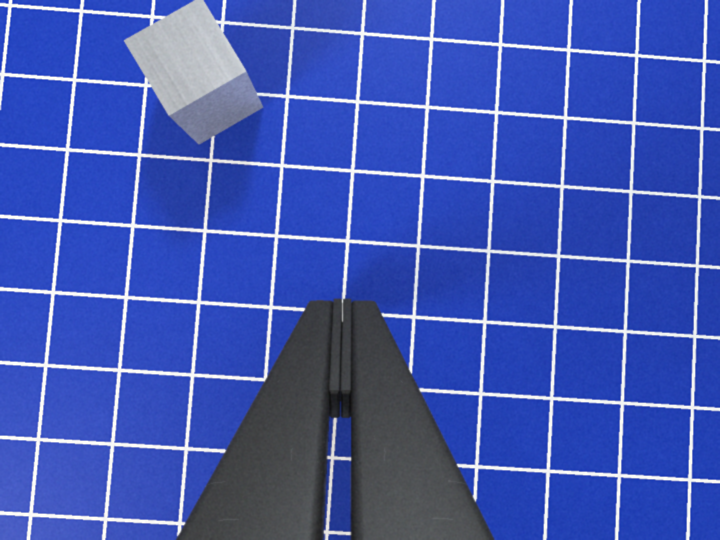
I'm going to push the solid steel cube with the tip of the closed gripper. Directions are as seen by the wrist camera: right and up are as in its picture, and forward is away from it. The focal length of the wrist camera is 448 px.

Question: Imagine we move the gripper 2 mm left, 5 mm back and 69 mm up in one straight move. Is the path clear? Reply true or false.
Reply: true

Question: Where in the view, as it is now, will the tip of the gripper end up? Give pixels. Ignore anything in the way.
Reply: [334, 46]

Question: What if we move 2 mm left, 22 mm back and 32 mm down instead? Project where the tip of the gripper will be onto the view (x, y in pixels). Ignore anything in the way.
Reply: [328, 465]

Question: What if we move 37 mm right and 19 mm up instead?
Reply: [480, 241]
